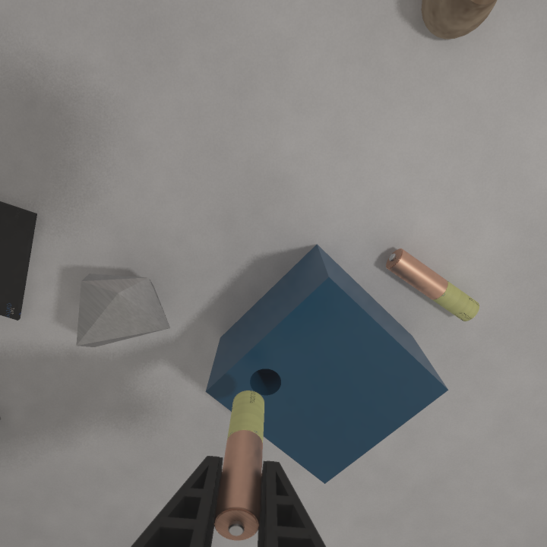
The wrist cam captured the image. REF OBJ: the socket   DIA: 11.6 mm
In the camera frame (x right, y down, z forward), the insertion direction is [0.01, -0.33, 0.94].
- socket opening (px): (265, 382)
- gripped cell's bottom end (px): (248, 403)
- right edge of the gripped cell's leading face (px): (263, 404)
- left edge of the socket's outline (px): (249, 381)
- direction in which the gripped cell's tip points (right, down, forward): [0.01, -0.33, 0.94]
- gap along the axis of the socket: 15.0 mm
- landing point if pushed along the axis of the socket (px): (251, 377)
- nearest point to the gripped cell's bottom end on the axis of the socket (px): (264, 408)
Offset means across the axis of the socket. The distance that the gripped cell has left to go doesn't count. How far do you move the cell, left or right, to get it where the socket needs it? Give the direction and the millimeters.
5.4 mm right
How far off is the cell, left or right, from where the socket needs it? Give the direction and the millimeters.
5.4 mm left
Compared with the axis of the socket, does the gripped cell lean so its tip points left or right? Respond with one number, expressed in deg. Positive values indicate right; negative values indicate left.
0
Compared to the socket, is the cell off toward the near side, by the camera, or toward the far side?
Toward the near side, 1.8 mm.
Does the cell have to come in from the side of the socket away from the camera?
No
